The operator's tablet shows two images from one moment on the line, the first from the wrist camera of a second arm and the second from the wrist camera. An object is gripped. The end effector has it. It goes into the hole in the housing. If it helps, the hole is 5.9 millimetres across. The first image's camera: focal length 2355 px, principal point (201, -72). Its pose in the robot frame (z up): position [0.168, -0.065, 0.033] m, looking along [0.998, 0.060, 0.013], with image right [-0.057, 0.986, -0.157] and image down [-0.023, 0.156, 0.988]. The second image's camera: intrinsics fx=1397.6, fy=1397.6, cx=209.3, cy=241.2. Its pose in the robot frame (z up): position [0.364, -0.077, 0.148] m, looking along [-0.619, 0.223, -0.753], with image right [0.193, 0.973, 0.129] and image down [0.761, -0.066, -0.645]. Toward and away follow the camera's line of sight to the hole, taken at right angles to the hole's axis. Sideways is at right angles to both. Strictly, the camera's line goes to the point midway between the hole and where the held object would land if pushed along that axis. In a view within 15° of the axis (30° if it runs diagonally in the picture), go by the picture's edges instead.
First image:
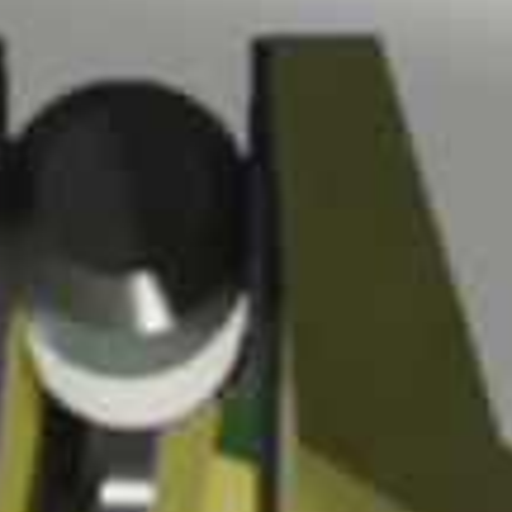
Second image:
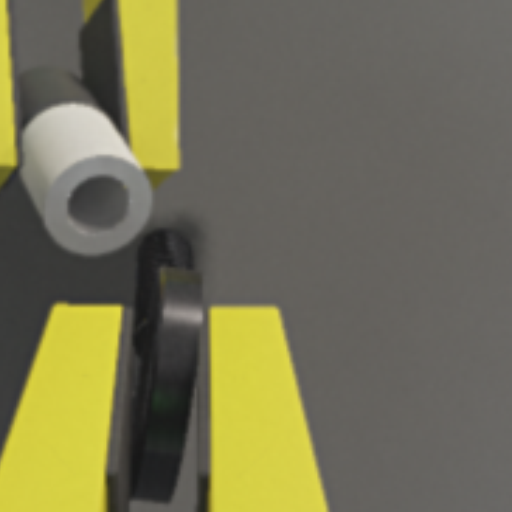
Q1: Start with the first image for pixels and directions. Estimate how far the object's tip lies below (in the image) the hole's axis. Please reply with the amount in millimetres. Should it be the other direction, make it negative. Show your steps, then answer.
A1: Tip at (207, 352), hole at (133, 317)
Gap along the axis ≈ 8.9 mm
Pushed straight in, it lands at (209, 317)
Its miss has a component of 0.4 px toward the top of the picture
Scale that way ≈ 20.85 px/mm
Offset = 0.4 / 20.85 = 0.0 mm
Final answer: 0.0
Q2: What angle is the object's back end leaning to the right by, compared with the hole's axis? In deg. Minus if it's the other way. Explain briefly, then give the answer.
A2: Tip at (207, 352)
20 mm back along its center line: (99, 406)
If it were straight, that would be at (202, 415)
The difference has a component of 103.5 px to the left
At about 16.96 px/mm, that's 103.5 / 16.96 = 6.1 mm
Its back end leans asin(6.1 / 20) = 18° that way, so its tip points to the right
Final answer: -18
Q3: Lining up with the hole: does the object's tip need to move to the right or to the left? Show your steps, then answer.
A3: Tip at (207, 352), hole at (133, 317)
Gap along the axis ≈ 8.9 mm
Pushed straight in, it lands at (209, 317)
Its miss has a component of 76.5 px to the right
Scale that way ≈ 20.99 px/mm
Offset = 76.5 / 20.99 = 3.6 mm
Final answer: left
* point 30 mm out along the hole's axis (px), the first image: (141, 418)
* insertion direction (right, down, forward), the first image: [0.01, -0.35, -0.94]
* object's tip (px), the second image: (165, 251)
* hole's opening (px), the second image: (98, 205)
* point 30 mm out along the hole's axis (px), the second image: (203, 385)
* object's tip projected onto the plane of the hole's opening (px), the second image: (136, 205)
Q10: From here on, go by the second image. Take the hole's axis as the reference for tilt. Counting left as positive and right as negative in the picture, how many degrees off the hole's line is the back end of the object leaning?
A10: 15°
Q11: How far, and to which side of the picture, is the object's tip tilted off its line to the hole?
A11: 15° to the right
